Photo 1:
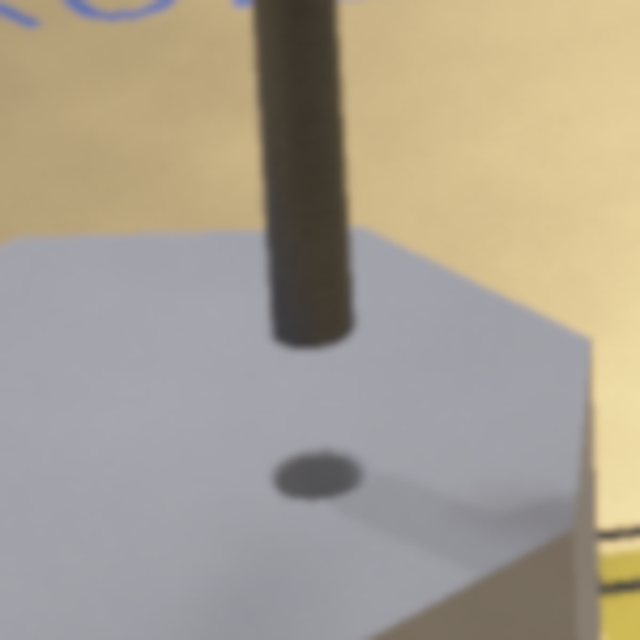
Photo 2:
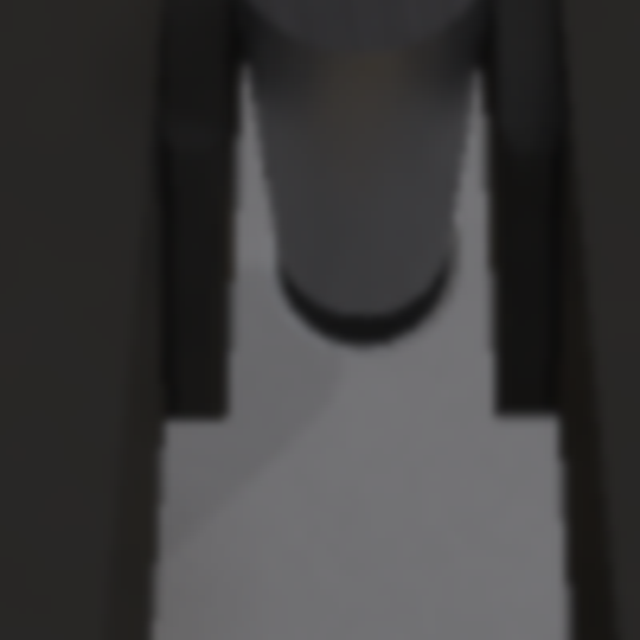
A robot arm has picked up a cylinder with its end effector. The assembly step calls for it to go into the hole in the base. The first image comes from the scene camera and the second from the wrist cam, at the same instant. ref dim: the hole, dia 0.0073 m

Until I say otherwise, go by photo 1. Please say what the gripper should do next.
It's lined up and straight, so guide it straight in.
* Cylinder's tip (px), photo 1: [313, 329]
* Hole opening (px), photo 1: [319, 474]
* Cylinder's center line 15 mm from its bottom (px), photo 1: [303, 163]
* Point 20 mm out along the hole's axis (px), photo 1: [308, 256]
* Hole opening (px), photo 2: [363, 255]
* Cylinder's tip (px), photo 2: [363, 223]
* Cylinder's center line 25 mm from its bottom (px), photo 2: [362, 137]
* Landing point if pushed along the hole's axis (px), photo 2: [363, 258]
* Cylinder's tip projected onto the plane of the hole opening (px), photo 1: [320, 474]
